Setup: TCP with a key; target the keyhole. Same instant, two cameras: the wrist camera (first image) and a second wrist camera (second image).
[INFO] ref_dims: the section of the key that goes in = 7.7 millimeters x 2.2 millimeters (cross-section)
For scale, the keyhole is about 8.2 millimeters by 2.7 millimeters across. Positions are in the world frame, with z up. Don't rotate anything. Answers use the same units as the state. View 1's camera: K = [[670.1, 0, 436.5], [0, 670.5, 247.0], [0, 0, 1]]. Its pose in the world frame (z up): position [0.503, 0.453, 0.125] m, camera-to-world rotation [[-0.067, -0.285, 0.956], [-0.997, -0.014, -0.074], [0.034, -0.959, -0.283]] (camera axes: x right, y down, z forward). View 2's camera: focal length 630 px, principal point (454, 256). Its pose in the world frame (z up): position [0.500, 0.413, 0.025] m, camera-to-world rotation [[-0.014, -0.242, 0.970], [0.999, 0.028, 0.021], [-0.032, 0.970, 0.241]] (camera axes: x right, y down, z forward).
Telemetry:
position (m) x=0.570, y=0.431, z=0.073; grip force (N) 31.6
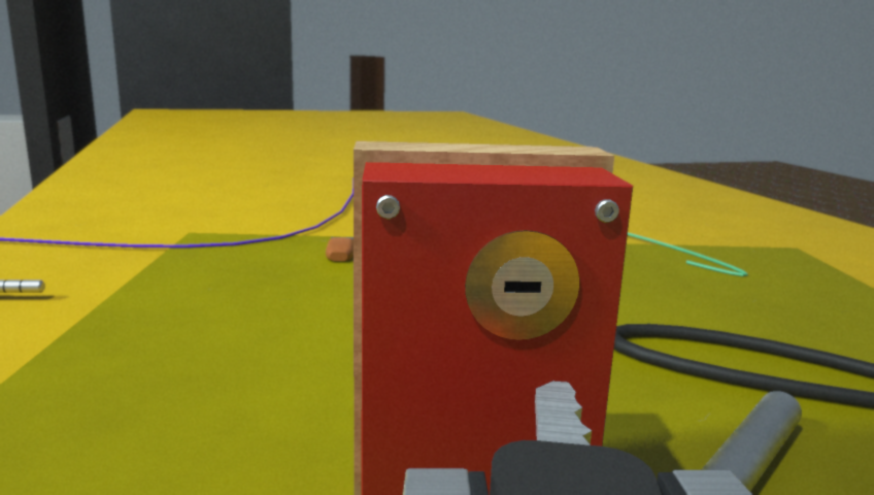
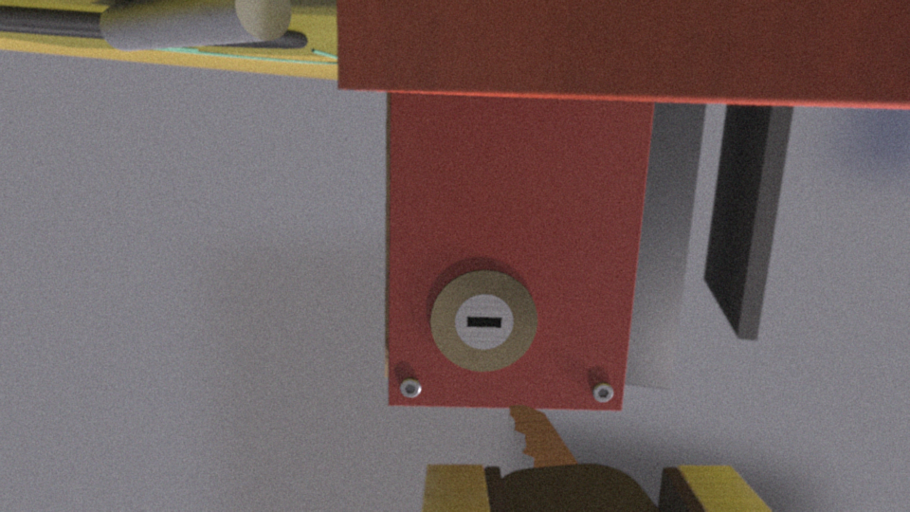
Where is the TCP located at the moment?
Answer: x=0.570, y=0.431, z=0.073
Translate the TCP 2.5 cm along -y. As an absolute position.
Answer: x=0.570, y=0.406, z=0.073
